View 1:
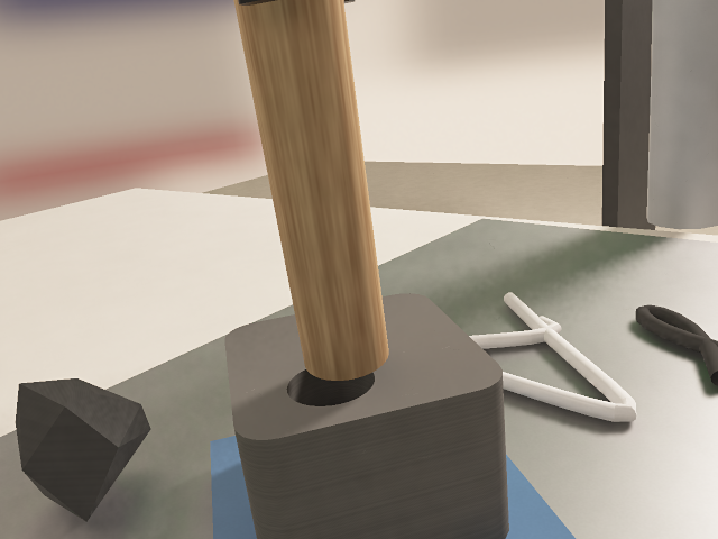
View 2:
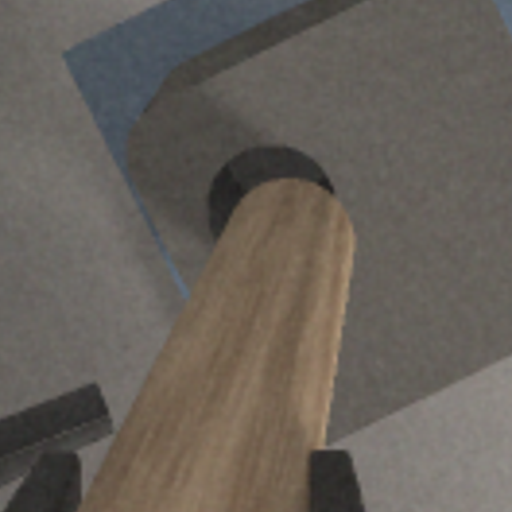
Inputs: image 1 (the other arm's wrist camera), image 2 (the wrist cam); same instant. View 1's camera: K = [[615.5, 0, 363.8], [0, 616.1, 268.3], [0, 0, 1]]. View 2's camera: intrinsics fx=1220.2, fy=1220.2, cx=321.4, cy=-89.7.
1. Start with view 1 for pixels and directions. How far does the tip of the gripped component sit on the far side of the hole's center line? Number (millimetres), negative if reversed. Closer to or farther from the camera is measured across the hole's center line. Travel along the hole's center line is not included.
1.8

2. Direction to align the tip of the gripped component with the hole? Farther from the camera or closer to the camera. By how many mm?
closer, 1.8 mm

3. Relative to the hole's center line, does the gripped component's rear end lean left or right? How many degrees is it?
left, 1°

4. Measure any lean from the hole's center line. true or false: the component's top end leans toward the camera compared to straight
true

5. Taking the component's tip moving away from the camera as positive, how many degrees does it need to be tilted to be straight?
-5°

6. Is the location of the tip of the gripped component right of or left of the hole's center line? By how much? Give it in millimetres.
right, 4.6 mm

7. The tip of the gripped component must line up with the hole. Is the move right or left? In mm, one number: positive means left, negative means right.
4.6
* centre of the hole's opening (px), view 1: [330, 382]
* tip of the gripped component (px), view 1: [346, 356]
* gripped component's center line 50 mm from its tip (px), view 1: [313, 151]
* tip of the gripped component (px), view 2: [290, 242]
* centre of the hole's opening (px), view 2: [271, 209]
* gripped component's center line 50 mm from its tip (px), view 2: [247, 372]
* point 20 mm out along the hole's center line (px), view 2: [267, 247]
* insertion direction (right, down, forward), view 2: [-0.01, -0.03, 1.00]
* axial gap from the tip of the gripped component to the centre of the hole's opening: 5.4 mm
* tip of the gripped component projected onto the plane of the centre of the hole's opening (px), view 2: [290, 232]
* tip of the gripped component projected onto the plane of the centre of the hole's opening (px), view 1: [349, 376]
